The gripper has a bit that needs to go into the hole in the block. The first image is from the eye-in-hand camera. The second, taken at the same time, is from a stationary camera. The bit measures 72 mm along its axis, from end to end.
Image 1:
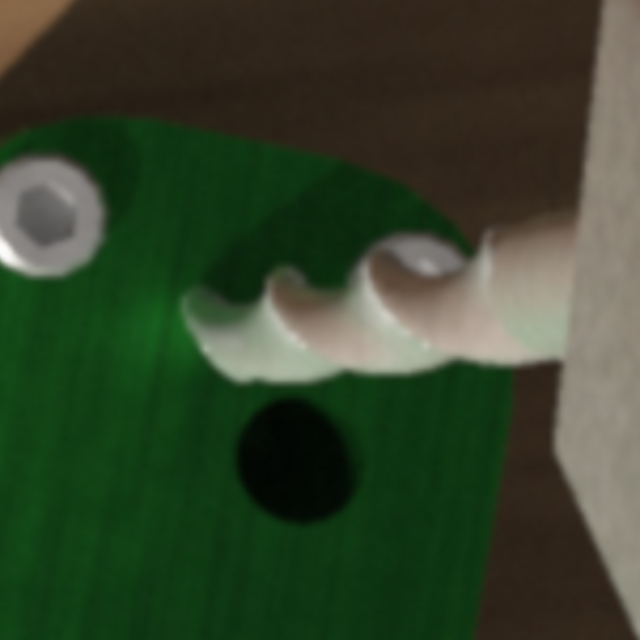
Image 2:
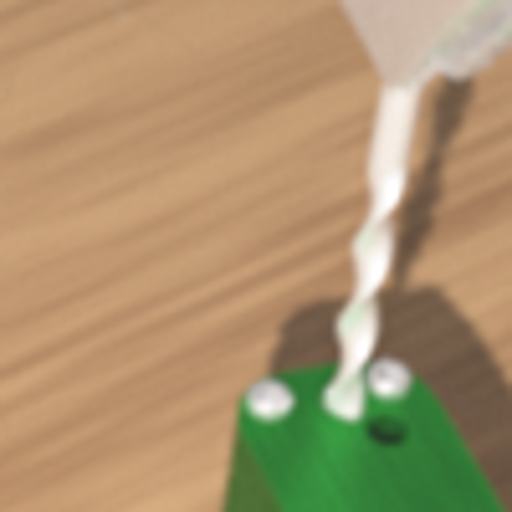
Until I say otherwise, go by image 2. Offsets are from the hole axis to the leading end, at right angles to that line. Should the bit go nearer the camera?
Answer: Yes
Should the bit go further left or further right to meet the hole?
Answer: right
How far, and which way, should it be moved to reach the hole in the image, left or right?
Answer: 6.4 mm right
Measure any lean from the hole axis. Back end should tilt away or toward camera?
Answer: toward
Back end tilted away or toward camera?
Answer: away
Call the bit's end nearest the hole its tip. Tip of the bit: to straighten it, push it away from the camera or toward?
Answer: Away
